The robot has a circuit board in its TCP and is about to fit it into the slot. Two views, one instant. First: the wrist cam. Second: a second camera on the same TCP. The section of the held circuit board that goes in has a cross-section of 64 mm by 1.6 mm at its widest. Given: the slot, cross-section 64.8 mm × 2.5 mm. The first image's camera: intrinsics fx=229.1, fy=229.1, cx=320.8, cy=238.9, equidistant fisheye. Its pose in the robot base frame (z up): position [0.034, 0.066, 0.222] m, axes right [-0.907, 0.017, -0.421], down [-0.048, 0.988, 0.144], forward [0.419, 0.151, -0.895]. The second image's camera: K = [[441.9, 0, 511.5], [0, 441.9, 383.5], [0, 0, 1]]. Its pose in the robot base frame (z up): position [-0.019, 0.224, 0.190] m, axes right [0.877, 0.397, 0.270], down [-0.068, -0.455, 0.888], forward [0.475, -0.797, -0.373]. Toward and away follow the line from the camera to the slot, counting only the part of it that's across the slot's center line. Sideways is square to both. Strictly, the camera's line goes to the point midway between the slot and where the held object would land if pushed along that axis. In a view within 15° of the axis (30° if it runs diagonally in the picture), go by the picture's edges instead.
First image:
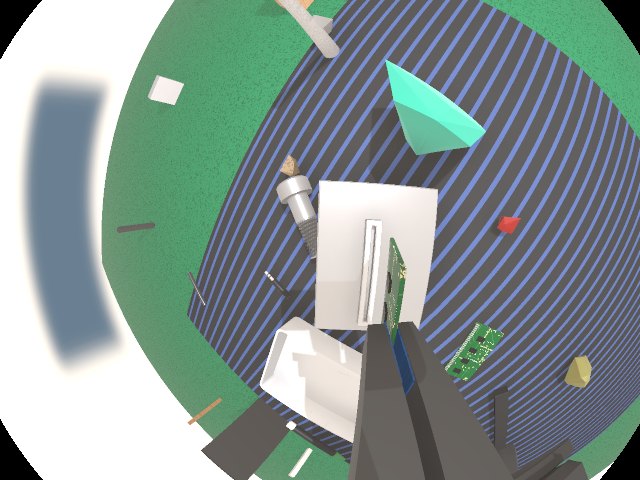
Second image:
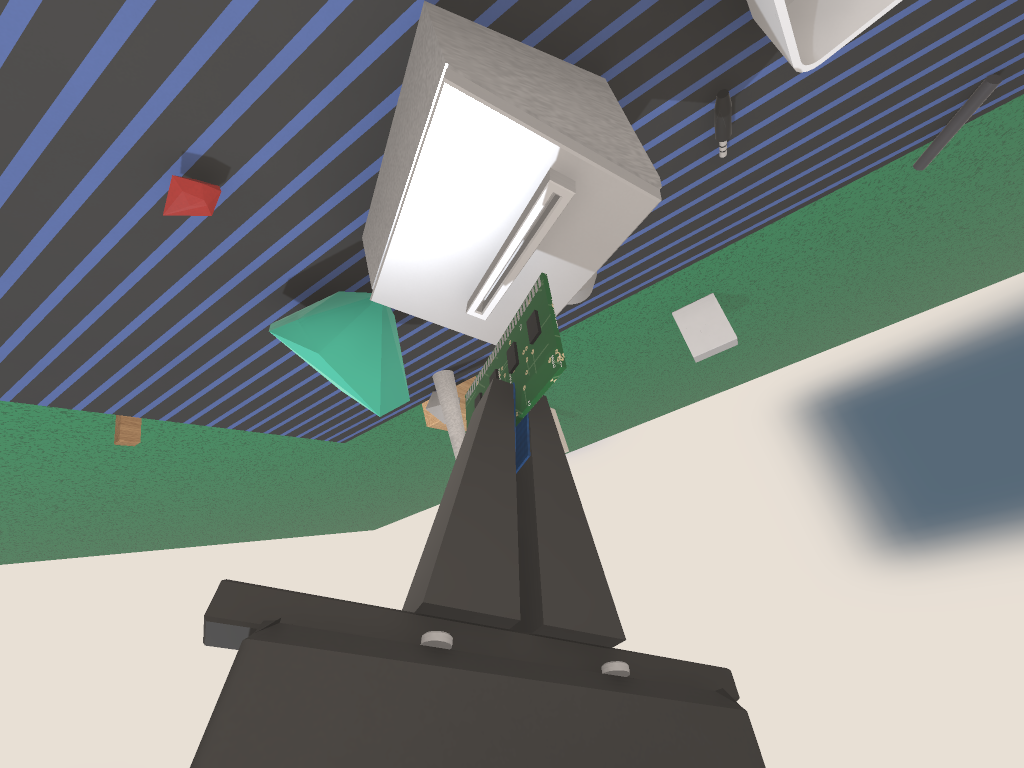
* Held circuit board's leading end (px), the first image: (385, 303)
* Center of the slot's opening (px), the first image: (370, 277)
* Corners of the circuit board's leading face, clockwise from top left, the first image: (389, 240), (393, 240), (379, 350), (376, 350)
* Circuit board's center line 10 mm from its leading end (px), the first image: (386, 315)
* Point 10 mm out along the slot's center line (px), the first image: (372, 283)
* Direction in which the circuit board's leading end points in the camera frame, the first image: [0.19, -0.27, 0.94]
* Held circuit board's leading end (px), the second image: (499, 343)
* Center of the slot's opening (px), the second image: (512, 263)
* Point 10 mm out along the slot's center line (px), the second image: (510, 281)
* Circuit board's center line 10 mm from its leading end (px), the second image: (502, 367)
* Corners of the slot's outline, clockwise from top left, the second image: (553, 195), (559, 198), (481, 313), (476, 311)
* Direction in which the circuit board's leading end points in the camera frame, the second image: [-0.10, -0.81, 0.57]
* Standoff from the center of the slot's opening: 0.0387 m
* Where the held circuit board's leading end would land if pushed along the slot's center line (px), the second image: (508, 263)
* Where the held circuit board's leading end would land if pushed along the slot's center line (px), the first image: (372, 276)
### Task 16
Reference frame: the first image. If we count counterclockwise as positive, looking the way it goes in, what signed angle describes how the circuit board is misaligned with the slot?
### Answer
2°
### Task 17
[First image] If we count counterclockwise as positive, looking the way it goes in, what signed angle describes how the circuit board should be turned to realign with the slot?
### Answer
-2°
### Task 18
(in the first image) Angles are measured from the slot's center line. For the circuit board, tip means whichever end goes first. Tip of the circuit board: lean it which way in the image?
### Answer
Left
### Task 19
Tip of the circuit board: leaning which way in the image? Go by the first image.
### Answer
Right
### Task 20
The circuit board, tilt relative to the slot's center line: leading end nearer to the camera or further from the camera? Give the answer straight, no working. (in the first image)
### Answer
Nearer
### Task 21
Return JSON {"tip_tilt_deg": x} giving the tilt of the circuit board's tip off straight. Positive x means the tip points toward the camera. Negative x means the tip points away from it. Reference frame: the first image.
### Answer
{"tip_tilt_deg": 2}
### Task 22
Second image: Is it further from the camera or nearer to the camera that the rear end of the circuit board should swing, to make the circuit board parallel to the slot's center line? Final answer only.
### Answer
Further
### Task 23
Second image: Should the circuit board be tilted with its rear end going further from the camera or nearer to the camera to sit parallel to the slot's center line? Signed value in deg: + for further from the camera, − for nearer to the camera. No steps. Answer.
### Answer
3
